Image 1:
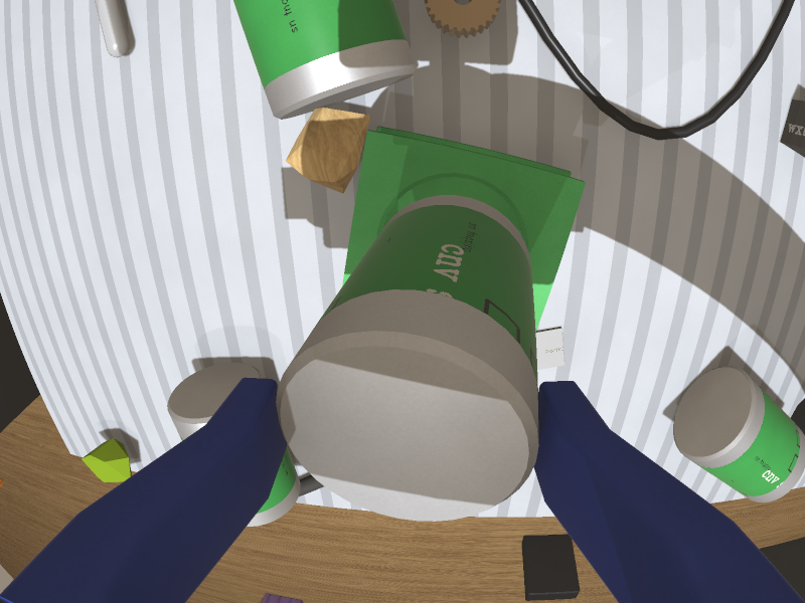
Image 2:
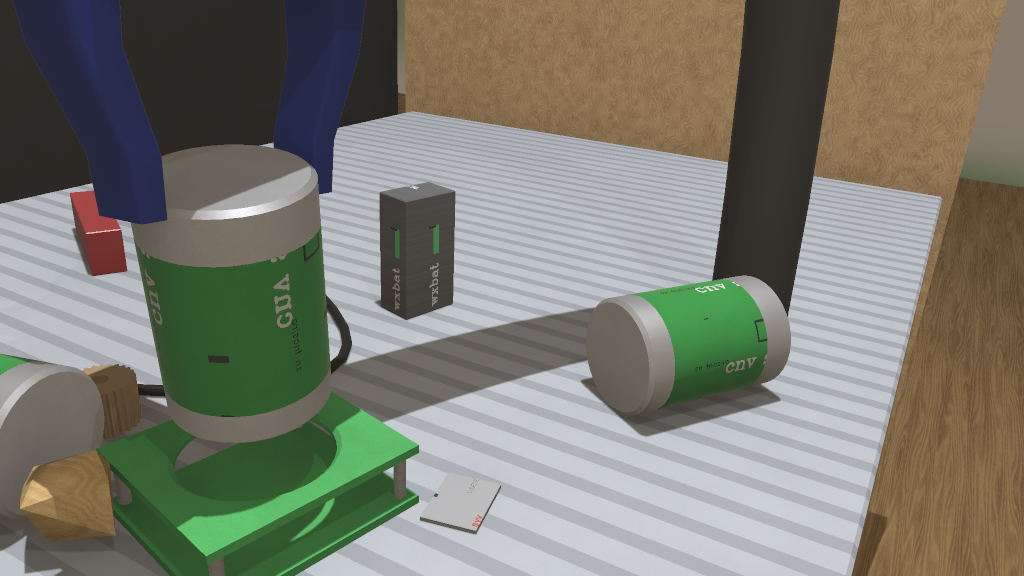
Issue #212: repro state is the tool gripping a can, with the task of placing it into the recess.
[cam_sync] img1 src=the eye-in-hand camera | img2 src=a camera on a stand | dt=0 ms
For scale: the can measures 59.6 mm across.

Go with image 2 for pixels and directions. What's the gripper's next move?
Swing the can's rear end 7° away from the camera, pivoting on its leading end. Then push it straight in.
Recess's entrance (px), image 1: (452, 248)
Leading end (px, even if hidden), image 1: (451, 269)
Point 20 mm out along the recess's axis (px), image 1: (451, 265)
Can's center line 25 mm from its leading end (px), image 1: (442, 302)
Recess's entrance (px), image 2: (257, 448)
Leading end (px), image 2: (252, 394)
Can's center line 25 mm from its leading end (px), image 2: (245, 340)
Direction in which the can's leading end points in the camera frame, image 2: [-0.06, 0.86, 0.50]
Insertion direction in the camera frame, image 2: [-0.05, 0.92, 0.39]
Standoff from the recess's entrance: 24.5 mm
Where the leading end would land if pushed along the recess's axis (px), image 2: (257, 448)
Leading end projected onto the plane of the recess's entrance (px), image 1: (452, 248)
